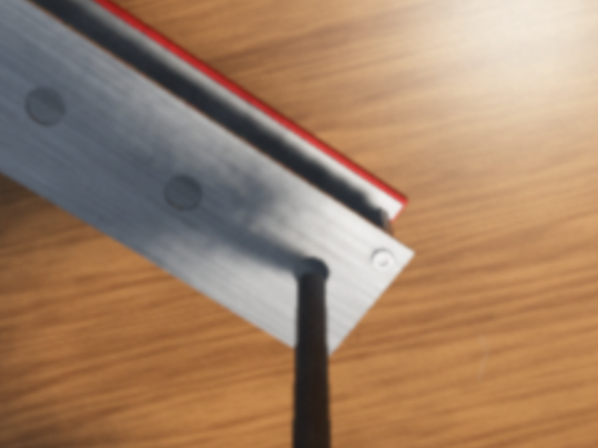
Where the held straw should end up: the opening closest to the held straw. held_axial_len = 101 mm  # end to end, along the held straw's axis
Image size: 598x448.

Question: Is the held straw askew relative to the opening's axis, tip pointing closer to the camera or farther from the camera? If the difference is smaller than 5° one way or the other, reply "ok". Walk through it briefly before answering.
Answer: If it were straight, the held straw would be seen about 28° from end-on
It's seen about 28° from end-on
Its tail end leans 28 - 28 = 0°
=> ok
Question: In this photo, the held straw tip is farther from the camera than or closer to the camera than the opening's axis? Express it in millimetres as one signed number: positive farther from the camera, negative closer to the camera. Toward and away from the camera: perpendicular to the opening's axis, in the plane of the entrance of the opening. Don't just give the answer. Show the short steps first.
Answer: Tip at [311, 285], opening at [311, 273]
Gap along the axis ≈ 8.4 mm
Pushed straight in, it lands at [311, 269]
Its miss has a component of 3.9 px closer to the camera
Scale that way ≈ 3.6 px/mm
Offset = 3.9 / 3.6 = 1.1 mm
=> -1.1
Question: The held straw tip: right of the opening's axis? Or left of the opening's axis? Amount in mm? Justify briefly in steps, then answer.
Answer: Tip at [311, 285], opening at [311, 273]
Gap along the axis ≈ 8.4 mm
Pushed straight in, it lands at [311, 269]
Its miss has a component of 0.2 px right
Scale that way ≈ 4.02 px/mm
Offset = 0.2 / 4.02 = 0.0 mm
=> 0.0 mm
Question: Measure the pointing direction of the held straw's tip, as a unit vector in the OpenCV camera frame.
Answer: [0.00, -0.35, 0.94]
